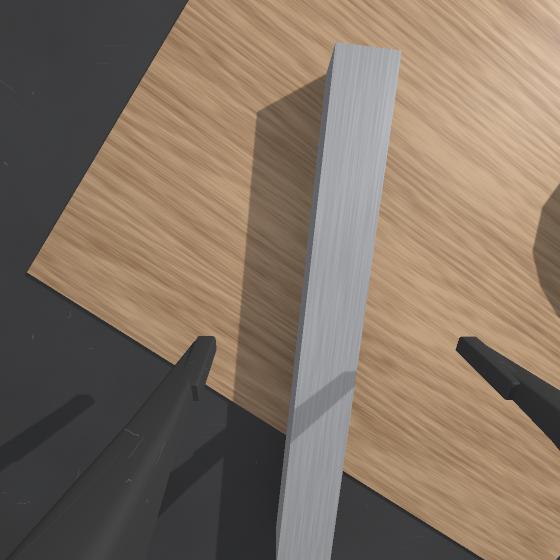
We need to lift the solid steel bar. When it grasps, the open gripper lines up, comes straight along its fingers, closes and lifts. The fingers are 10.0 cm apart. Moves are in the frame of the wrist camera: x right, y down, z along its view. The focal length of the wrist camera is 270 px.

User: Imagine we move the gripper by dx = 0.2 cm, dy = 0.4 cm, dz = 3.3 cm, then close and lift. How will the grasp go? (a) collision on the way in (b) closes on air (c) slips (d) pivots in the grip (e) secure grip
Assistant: e

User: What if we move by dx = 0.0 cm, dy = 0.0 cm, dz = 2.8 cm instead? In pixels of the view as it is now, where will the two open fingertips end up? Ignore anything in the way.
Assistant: (229, 330) and (421, 330)

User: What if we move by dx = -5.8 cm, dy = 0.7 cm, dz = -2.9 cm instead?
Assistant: (2, 388) and (330, 387)
